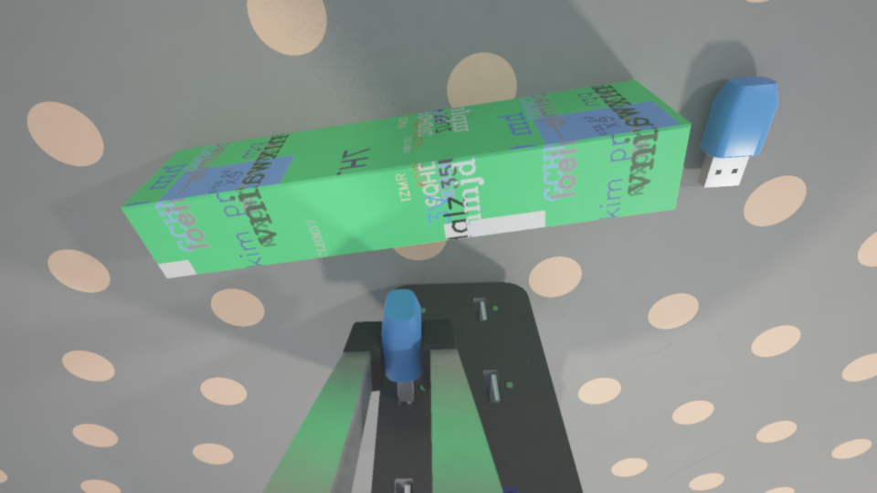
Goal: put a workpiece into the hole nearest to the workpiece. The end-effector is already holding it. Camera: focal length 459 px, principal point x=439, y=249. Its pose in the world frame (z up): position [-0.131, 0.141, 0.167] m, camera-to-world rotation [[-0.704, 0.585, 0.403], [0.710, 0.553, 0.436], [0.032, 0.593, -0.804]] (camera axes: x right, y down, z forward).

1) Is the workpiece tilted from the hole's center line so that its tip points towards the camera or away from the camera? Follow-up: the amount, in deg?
0.0 degrees
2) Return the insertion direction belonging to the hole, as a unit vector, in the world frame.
[0.71, 0.71, 0.00]
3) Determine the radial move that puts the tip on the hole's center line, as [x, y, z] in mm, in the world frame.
[0.0, 0.0, 0.0]
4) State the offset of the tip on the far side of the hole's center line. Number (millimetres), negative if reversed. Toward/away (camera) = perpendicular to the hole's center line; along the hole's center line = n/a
0.0
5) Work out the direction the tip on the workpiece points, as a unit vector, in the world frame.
[0.71, 0.71, 0.00]
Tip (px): x=406, y=385
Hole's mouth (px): x=406, y=388
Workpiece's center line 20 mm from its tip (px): x=403, y=341
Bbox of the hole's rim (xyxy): [398, 372, 414, 405]
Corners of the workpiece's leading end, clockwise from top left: x=400, y=370, x=414, y=369, x=413, y=401, x=398, y=402
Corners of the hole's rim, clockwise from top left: x=399, y=372, x=414, y=372, x=414, y=405, x=398, y=405
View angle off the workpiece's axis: 37.3 degrees
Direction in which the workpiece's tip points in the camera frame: [0.01, 0.80, 0.59]
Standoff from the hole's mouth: 1.5 mm
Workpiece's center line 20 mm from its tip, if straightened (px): x=403, y=341
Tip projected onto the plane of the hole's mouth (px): x=406, y=388
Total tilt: 0.1 degrees
